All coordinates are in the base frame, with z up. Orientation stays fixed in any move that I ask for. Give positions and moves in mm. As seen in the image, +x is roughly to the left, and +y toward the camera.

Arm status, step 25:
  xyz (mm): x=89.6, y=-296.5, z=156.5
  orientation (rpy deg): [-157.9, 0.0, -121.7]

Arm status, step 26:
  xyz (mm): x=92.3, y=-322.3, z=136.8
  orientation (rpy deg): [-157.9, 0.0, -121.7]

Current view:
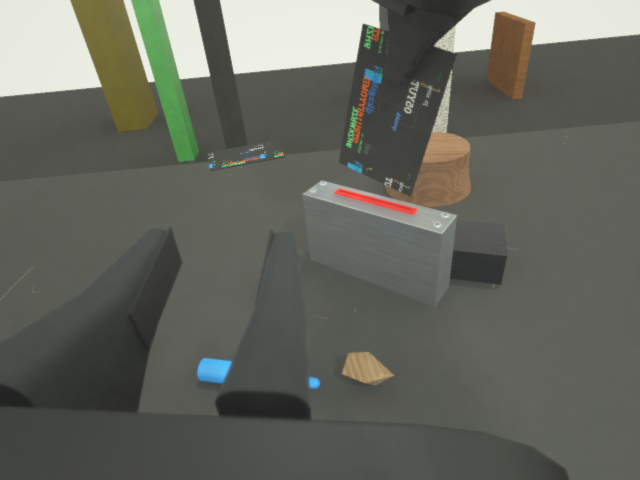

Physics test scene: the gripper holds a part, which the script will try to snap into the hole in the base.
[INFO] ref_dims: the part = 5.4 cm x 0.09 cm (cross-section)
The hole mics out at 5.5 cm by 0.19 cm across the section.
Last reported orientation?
[-157.9, 0.0, -121.7]

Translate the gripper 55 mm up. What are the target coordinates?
x=92.3, y=-322.3, z=191.8
